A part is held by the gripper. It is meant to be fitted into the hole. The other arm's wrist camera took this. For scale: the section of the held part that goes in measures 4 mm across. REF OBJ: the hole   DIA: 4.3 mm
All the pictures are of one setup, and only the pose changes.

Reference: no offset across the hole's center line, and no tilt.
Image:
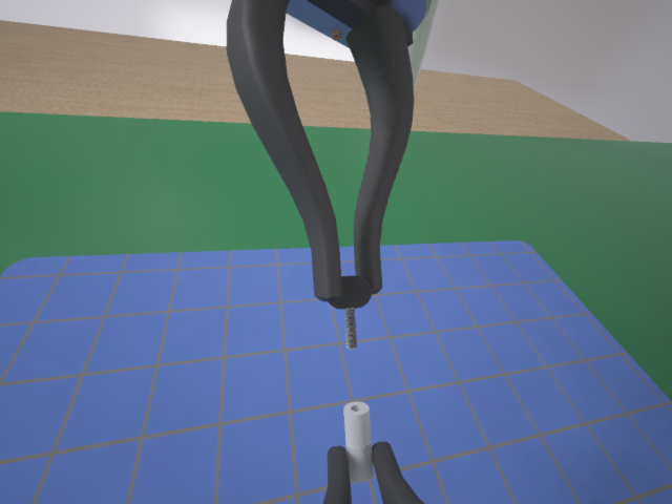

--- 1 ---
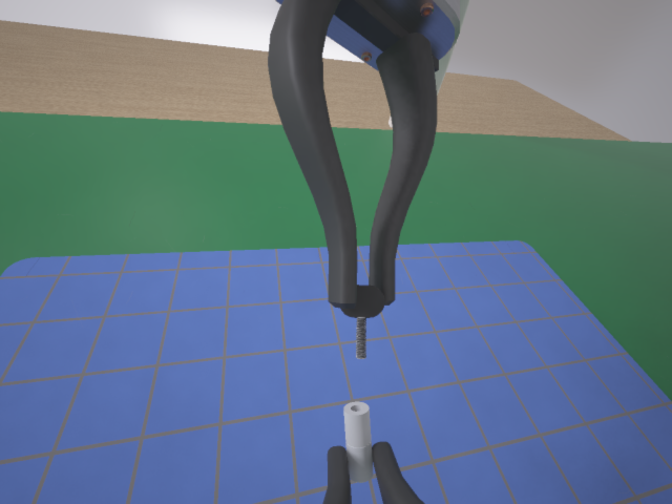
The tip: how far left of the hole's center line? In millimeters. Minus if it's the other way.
-3
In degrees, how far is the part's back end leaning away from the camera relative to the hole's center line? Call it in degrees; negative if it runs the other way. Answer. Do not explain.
4

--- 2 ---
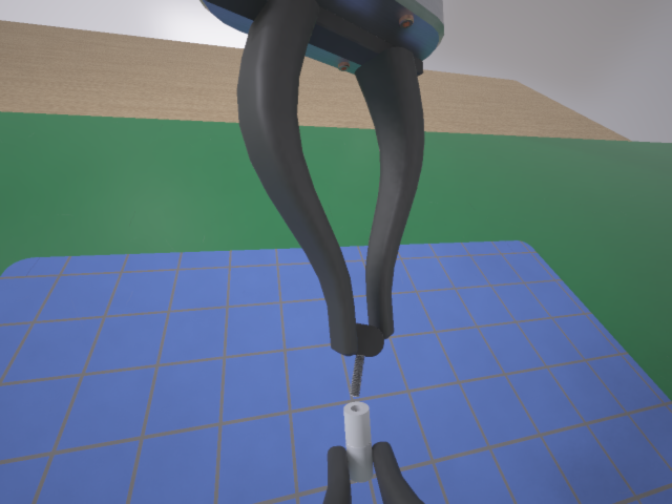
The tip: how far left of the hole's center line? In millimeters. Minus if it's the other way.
0
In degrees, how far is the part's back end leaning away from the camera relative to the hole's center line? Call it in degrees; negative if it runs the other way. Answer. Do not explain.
13

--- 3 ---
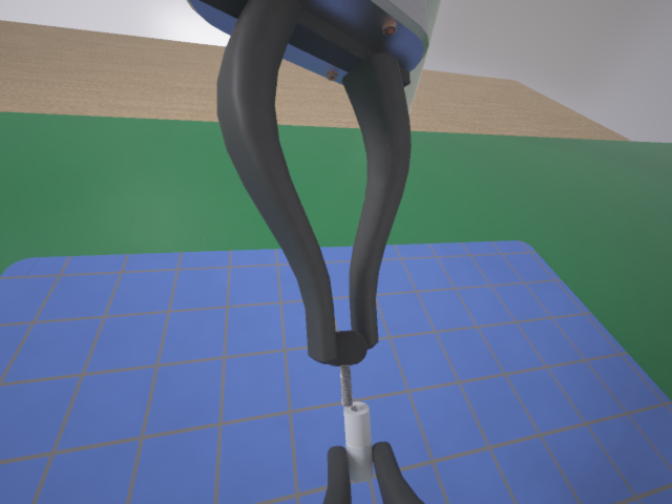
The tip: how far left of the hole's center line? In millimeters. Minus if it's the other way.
3
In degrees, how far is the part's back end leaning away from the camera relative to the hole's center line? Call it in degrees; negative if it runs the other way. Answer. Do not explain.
0

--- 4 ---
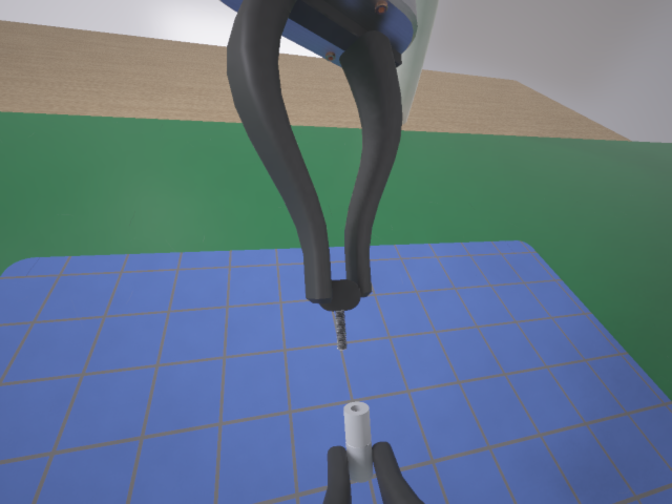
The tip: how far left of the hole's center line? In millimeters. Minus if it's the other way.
4
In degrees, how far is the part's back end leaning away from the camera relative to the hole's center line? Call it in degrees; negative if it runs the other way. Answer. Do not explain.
2

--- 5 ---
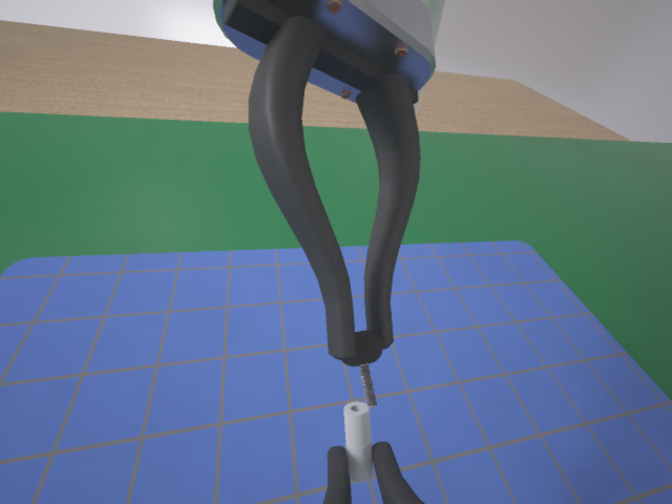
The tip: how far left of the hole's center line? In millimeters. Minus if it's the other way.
-6
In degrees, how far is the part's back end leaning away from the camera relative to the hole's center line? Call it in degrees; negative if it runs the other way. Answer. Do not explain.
10

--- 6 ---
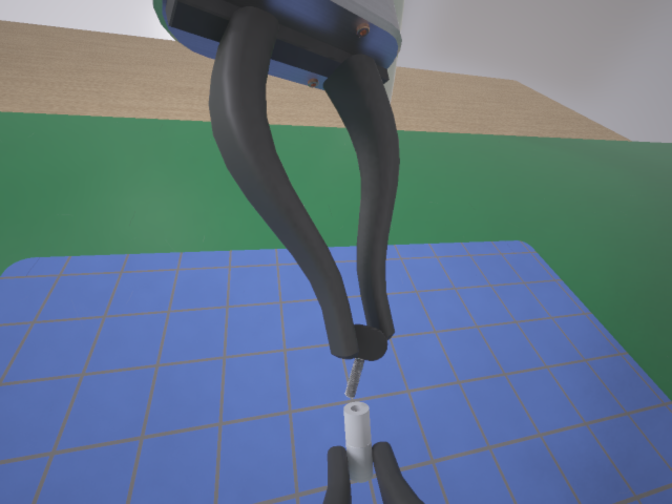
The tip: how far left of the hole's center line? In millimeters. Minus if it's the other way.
2
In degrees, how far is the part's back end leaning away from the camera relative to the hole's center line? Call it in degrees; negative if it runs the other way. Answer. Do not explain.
-1

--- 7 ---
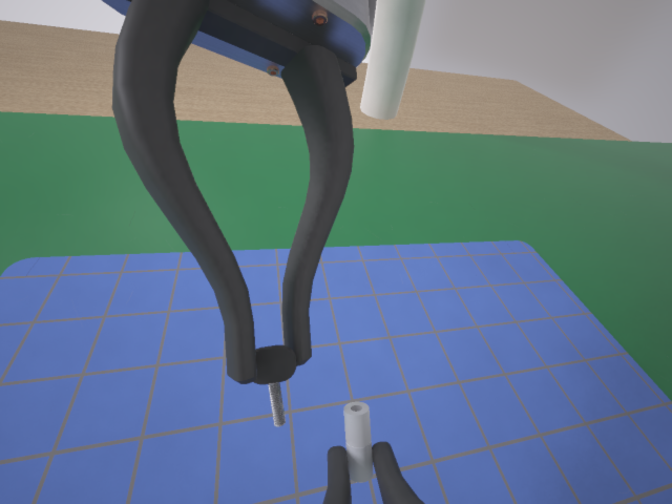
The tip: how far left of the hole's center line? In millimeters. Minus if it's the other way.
27
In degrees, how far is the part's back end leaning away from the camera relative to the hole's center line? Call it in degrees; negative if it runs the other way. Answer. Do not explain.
-4
